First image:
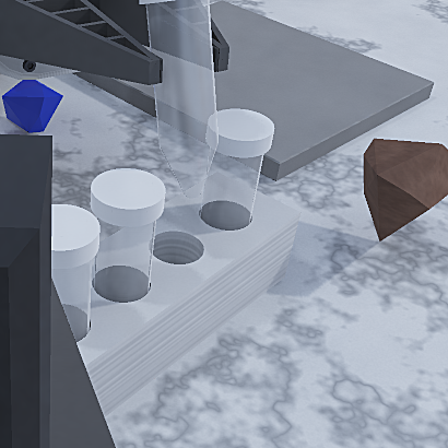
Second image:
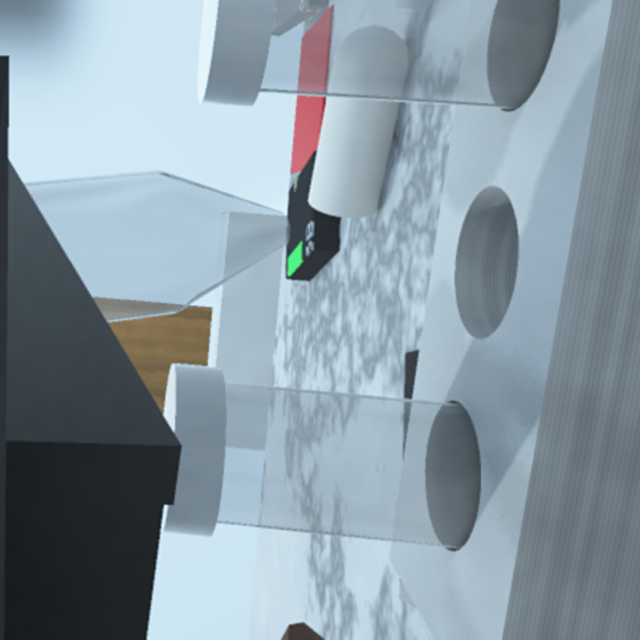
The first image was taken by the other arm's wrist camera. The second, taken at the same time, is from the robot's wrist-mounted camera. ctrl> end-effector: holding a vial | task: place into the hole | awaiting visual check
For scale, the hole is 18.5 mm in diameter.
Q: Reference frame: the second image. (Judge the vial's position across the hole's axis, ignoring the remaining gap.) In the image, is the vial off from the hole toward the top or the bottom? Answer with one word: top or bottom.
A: top

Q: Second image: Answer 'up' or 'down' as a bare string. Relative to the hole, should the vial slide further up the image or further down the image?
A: down

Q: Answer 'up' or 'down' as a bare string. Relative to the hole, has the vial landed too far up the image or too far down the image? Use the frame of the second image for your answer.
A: up

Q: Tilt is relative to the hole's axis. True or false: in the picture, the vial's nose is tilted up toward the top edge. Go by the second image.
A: True

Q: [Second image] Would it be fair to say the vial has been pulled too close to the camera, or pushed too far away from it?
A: pushed

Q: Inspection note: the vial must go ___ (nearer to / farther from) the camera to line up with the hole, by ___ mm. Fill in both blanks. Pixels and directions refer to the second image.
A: Nearer to, 4.7 mm

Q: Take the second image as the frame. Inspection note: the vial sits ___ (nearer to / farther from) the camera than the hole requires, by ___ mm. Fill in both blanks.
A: Farther from, 4.7 mm

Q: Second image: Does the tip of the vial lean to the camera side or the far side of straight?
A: It leans to the far side, by 19.0°.
